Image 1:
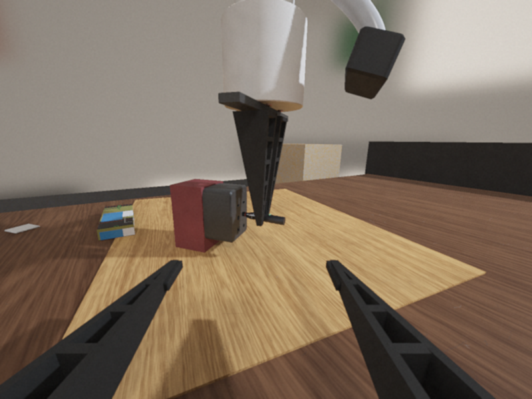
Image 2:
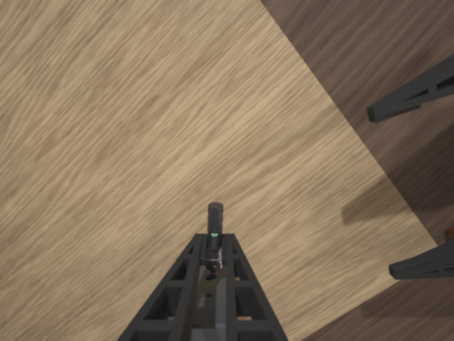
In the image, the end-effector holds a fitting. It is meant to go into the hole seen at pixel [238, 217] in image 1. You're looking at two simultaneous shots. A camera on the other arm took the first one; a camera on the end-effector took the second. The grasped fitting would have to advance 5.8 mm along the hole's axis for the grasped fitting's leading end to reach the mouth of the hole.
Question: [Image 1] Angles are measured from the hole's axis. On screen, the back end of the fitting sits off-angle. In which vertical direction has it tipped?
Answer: Down

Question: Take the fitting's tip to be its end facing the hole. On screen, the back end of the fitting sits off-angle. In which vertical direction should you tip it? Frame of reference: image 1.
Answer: Up

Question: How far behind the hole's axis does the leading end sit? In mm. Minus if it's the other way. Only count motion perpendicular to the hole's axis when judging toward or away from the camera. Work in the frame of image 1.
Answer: -4.8

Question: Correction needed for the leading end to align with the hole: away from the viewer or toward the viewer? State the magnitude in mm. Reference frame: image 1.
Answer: 4.8 mm away
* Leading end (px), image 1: x=242, y=213
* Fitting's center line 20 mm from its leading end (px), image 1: x=261, y=217
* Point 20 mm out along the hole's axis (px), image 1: x=257, y=220
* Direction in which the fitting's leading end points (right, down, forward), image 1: [-0.93, -0.14, 0.34]
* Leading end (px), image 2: x=213, y=276
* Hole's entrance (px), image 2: x=209, y=277
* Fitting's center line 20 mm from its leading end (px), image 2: x=214, y=244
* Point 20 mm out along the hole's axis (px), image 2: x=208, y=248
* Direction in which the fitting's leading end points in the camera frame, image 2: [-0.04, 0.96, 0.27]
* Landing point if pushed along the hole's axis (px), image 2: x=213, y=285
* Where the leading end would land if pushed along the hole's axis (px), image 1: x=237, y=213

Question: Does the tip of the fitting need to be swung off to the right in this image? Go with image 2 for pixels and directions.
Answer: Yes.

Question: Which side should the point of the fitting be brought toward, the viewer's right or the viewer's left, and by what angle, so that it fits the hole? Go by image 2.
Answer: The viewer's right, 3°
